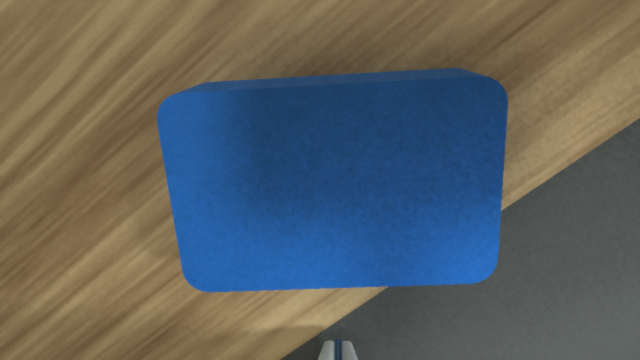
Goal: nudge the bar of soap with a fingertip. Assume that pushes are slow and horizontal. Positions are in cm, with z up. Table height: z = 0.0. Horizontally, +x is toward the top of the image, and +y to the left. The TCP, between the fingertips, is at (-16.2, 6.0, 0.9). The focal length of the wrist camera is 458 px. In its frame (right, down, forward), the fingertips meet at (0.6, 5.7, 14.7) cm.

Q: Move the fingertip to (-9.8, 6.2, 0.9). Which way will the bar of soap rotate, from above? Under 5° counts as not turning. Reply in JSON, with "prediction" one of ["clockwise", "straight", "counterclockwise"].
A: {"prediction": "straight"}

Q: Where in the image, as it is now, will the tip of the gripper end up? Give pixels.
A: (332, 165)
